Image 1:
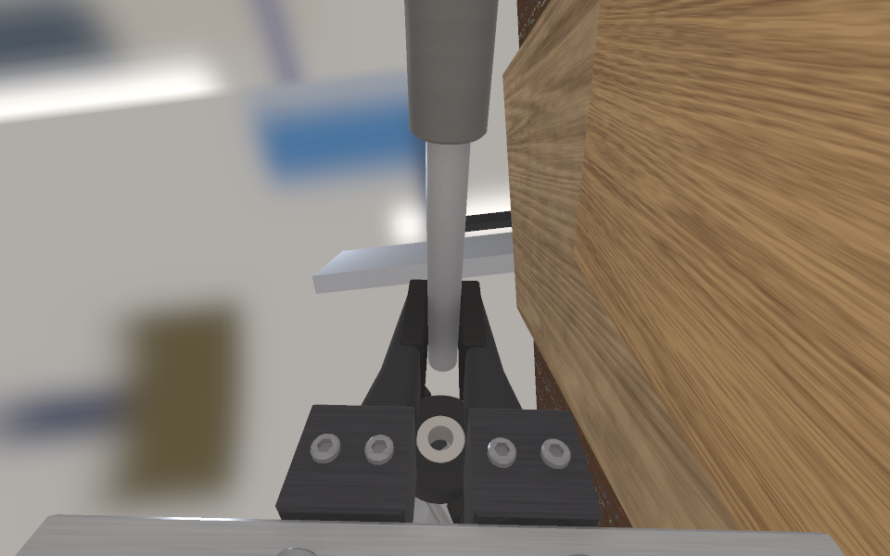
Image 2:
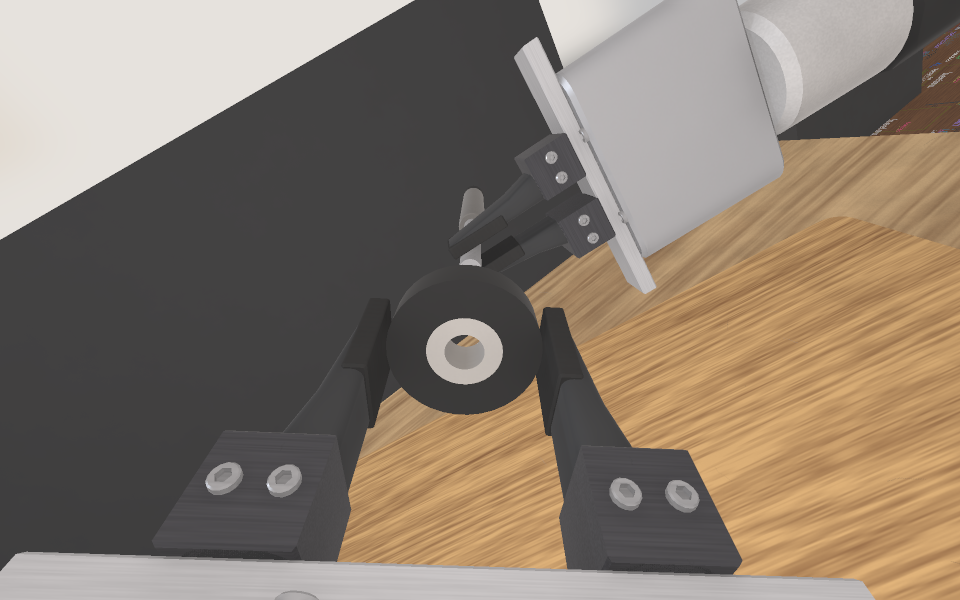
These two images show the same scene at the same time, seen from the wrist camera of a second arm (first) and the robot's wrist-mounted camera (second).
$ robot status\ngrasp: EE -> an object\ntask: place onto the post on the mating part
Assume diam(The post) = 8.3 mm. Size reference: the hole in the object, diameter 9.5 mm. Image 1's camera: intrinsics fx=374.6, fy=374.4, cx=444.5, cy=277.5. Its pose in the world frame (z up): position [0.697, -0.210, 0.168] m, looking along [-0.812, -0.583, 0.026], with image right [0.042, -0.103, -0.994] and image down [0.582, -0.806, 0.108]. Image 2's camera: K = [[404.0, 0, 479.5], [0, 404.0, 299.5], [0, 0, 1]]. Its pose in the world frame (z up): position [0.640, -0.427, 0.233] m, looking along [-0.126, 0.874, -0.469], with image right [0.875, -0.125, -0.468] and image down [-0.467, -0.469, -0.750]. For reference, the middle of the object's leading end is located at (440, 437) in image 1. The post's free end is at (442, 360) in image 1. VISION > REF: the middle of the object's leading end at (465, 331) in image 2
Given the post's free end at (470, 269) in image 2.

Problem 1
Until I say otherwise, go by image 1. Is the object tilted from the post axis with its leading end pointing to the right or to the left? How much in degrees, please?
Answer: 0.0 degrees
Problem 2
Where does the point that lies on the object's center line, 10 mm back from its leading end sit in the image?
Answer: (440, 450)
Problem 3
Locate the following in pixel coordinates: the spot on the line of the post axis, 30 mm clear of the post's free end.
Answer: (441, 415)
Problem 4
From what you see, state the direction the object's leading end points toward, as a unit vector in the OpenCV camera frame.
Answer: [0.02, -0.77, -0.64]
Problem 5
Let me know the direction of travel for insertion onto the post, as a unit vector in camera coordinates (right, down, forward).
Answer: [0.02, -0.77, -0.64]
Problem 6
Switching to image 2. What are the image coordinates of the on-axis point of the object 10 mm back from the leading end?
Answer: (464, 351)
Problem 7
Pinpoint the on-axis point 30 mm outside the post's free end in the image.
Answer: (468, 304)
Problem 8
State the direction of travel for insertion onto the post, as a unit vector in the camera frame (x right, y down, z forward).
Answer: [-0.01, -0.41, 0.91]
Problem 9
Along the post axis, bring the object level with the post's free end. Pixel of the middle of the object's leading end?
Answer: (468, 270)
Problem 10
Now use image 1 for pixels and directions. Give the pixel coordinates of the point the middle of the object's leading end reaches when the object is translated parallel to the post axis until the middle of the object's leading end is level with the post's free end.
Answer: (442, 358)
